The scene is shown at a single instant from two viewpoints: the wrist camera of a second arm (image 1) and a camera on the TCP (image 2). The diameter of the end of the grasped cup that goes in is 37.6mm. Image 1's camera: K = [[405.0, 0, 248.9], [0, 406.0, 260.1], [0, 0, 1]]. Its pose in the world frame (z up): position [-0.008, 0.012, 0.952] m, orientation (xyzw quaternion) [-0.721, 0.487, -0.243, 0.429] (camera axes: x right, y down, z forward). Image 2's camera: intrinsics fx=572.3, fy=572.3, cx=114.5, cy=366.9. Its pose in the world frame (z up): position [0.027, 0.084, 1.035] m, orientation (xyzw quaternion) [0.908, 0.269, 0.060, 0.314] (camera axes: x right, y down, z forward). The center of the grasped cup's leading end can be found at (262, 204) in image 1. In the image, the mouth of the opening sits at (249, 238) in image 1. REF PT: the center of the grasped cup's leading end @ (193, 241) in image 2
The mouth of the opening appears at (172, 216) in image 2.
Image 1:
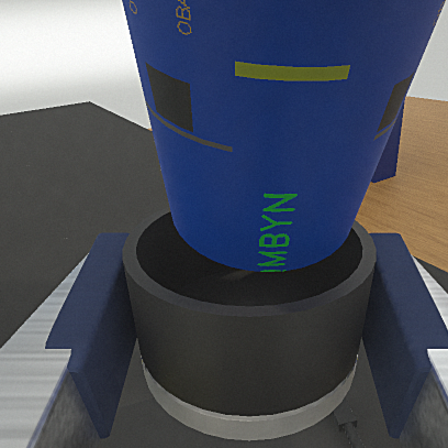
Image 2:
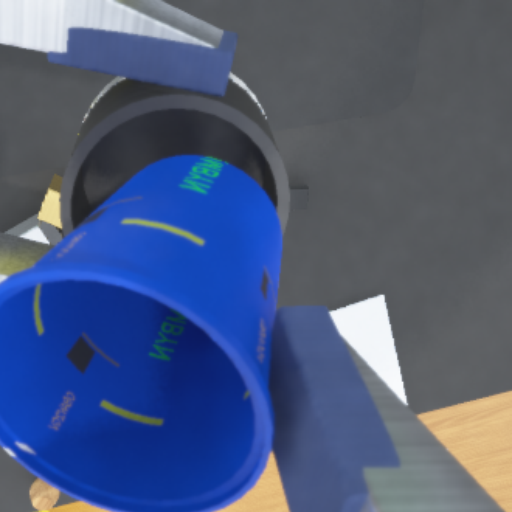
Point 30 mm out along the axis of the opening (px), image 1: (249, 78)
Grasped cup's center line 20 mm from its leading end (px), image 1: (269, 113)
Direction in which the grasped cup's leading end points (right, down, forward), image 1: [-0.04, 0.69, 0.73]
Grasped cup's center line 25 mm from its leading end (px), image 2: (160, 304)
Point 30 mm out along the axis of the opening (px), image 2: (172, 291)
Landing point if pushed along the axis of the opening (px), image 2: (192, 230)
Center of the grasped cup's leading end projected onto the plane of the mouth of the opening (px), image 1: (261, 226)

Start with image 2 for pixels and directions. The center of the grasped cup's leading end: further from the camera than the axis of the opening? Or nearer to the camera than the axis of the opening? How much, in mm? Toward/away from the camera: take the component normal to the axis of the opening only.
3.8 mm further

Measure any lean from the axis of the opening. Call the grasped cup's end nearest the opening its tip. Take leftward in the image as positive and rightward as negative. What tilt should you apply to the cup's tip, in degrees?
15°

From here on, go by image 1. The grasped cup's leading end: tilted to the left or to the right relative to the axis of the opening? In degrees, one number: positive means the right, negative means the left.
-3

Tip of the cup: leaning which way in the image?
Left

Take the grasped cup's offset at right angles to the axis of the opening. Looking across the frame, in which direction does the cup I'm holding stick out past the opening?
To the right.

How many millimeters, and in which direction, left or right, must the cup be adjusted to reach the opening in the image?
2.6 mm, left
